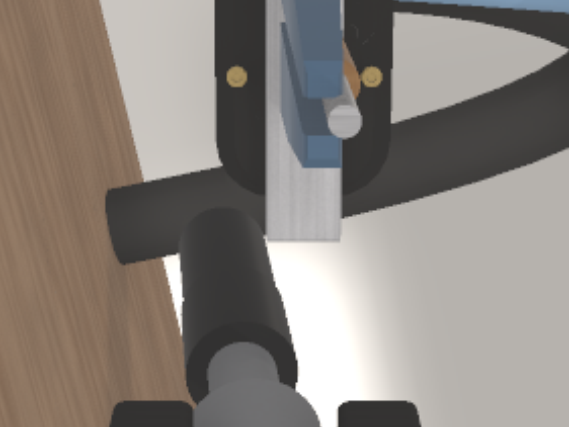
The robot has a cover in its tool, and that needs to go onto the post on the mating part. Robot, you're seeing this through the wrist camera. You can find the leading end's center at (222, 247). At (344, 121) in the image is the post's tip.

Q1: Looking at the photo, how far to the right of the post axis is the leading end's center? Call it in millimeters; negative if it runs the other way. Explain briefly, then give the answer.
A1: Leading end at (222, 247), post at (344, 121)
Gap along the axis ≈ 43.3 mm
Pushed straight on, it lands at (230, 176)
Its miss has a component of 114.7 px to the left
Scale that way ≈ 6.46 px/mm
Offset = 114.7 / 6.46 = 17.8 mm
Answer: -17.8
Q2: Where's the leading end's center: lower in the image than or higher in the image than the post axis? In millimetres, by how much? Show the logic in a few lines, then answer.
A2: Leading end at (222, 247), post at (344, 121)
Gap along the axis ≈ 43.3 mm
Pushed straight on, it lands at (230, 176)
Its miss has a component of 55.3 px toward the bottom of the picture
Scale that way ≈ 6.35 px/mm
Offset = 55.3 / 6.35 = 8.7 mm
Answer: 8.7 mm lower
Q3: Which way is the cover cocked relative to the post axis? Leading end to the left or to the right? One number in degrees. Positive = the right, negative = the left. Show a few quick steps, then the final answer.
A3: Leading end at (222, 247)
30 mm back along its center line: (237, 346)
If it were straight, that would be at (214, 317)
The difference has a component of 23.3 px to the right
At about 9.25 px/mm, that's 23.3 / 9.25 = 2.5 mm
Its back end leans asin(2.5 / 30) = 5° that way, so its leading end points to the left
Answer: -5
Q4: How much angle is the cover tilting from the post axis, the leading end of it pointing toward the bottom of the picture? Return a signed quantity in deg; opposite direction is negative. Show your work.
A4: Leading end at (222, 247)
30 mm back along its center line: (237, 346)
If it were straight, that would be at (214, 317)
The difference has a component of 30.3 px toward the bottom of the picture
At about 8.83 px/mm, that's 30.3 / 8.83 = 3.4 mm
Its back end leans asin(3.4 / 30) = 7° that way, so its leading end points toward the top of the picture
Answer: -7
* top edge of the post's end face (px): (345, 104)
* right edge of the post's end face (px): (361, 121)
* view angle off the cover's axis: 21°
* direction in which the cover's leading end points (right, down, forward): [-0.08, -0.33, 0.94]
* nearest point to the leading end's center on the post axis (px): (362, 180)
